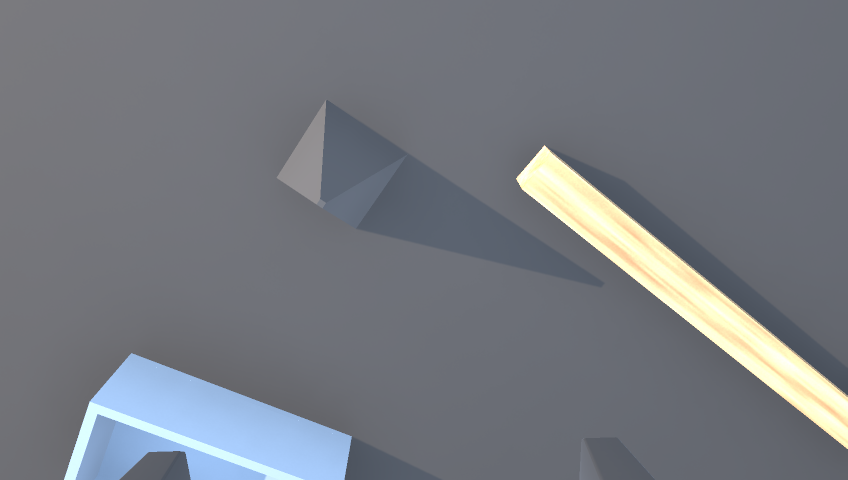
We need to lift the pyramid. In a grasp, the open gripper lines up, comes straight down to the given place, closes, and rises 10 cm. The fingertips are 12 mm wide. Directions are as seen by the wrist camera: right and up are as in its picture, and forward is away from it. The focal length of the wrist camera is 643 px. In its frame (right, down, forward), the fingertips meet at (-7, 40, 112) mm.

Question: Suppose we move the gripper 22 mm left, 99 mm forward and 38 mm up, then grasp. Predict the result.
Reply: The fingers miss it, and close on air.

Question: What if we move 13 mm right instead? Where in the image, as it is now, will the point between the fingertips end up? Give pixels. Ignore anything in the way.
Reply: (459, 467)

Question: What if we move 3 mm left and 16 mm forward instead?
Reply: (375, 438)

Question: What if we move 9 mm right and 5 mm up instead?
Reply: (437, 439)

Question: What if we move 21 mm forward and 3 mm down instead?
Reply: (390, 449)
